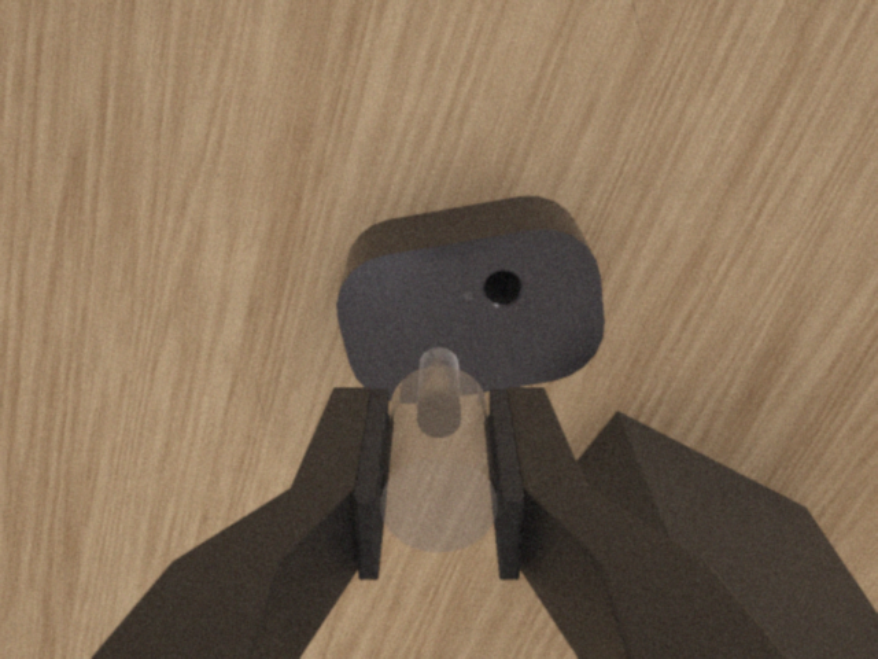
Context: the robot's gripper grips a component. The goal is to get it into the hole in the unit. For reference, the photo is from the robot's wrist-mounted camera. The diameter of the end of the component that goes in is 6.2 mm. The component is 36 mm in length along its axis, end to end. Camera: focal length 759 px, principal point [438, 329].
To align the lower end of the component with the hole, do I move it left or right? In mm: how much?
right, 13 mm

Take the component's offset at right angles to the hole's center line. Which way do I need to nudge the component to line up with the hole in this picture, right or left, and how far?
Right, 13 mm

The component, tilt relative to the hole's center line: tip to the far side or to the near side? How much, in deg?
far side, 2°

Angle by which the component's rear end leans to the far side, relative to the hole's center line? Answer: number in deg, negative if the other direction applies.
-2

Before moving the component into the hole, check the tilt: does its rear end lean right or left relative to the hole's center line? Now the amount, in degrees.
left, 1°
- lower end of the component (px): [439, 364]
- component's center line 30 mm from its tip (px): [439, 477]
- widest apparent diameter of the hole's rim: 37 px
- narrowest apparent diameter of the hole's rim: 33 px
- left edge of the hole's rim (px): [484, 291]
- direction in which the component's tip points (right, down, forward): [0.00, -0.43, 0.91]
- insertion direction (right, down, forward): [-0.02, -0.46, 0.89]
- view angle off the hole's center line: 25°
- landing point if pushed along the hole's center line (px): [436, 291]
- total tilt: 2°
